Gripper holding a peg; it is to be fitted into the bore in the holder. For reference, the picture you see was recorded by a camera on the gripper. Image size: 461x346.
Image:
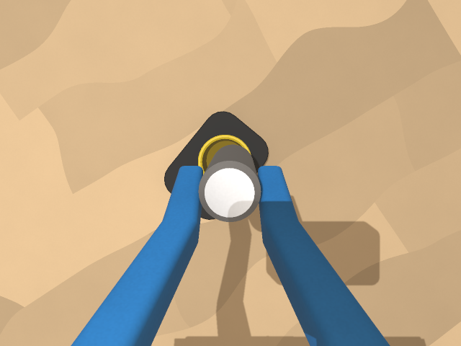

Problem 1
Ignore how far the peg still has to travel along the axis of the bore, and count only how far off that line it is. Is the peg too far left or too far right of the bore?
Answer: right

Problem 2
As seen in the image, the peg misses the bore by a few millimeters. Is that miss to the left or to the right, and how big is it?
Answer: To the right, 4 mm

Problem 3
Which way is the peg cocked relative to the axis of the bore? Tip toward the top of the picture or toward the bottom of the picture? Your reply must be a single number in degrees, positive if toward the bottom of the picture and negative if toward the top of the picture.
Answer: -6

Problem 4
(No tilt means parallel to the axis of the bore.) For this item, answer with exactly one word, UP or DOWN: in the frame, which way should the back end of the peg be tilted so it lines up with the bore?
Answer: UP

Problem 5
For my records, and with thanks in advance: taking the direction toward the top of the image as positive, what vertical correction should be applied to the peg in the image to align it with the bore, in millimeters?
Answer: +1 mm

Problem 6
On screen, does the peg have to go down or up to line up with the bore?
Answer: Up
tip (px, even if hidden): (232, 165)
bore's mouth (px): (224, 161)
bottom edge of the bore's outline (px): (224, 184)
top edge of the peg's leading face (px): (232, 148)
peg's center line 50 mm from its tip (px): (230, 183)
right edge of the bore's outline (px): (247, 161)
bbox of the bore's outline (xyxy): [202, 138, 247, 184]
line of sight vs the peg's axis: 7°
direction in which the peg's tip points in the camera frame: [0.02, -0.14, 0.99]

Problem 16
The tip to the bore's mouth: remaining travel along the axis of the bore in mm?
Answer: Hard to tell from nearly end-on: about 0 to 16 mm. A look from the side would help.
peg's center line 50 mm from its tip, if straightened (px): (232, 169)
